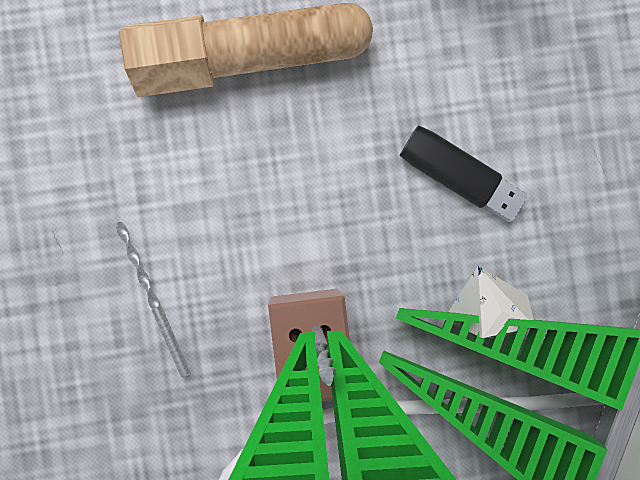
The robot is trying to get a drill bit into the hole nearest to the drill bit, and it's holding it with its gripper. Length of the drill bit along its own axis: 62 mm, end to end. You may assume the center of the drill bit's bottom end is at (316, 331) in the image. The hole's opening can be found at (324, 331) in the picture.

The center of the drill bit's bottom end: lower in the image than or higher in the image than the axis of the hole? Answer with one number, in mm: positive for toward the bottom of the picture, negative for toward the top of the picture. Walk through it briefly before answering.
Leading end at (316, 331), hole at (324, 331)
Gap along the axis ≈ 0.2 mm
Pushed straight in, it lands at (316, 331)
Its miss has a component of 0.4 px toward the top of the picture
Scale that way ≈ 3.12 px/mm
Offset = 0.4 / 3.12 = 0.1 mm
Final answer: -0.1
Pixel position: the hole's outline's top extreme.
(324, 324)
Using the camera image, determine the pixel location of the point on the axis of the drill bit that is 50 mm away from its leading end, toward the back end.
(325, 364)
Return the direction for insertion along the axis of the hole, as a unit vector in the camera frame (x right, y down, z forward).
[-0.05, 0.01, 1.00]
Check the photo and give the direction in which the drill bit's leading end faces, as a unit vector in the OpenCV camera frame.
[-0.05, 0.01, 1.00]
